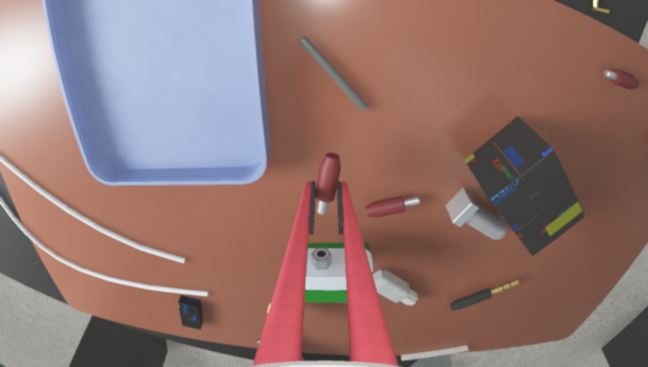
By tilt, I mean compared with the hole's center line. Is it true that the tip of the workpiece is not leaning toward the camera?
No

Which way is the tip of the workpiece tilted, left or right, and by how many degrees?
Left, 9 degrees
